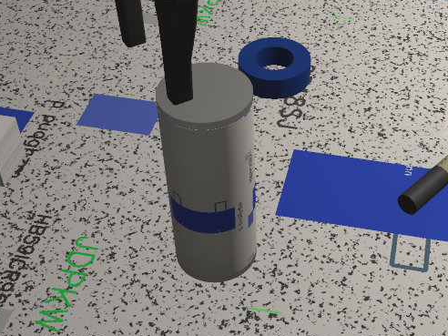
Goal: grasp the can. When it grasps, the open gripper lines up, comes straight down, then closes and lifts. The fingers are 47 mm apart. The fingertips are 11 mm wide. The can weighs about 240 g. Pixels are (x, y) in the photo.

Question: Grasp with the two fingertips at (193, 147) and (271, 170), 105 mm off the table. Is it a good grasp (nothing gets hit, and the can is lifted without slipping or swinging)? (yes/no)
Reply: no
